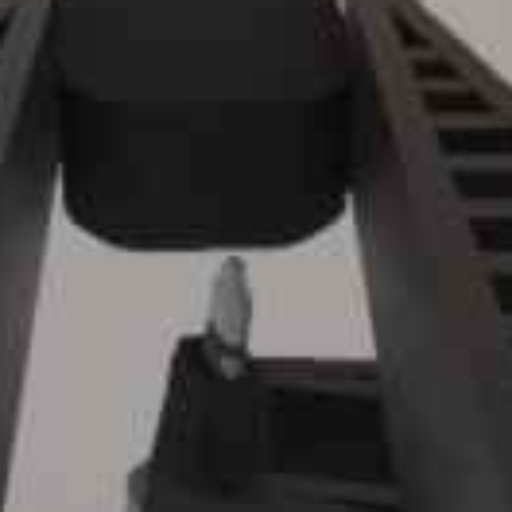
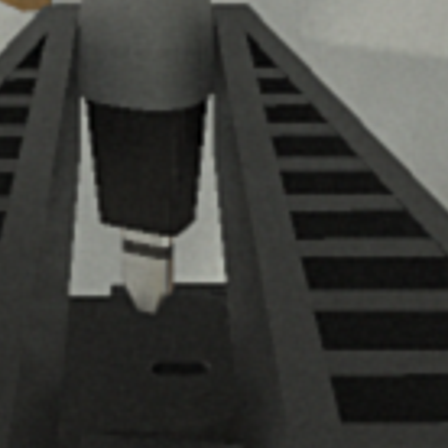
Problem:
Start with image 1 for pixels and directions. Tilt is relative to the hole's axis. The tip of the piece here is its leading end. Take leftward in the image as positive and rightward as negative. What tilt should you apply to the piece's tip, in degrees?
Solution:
7°
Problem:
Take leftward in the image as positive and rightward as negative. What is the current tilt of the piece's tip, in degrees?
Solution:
-7°
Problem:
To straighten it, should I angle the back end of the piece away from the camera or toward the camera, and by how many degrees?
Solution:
Away from the camera, 4 degrees
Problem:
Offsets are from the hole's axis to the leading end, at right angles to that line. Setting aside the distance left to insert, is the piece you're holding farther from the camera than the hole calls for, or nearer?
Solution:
Farther
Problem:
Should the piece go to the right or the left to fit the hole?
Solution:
It should go to the right.
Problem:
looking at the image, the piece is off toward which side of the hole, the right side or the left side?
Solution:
the left side
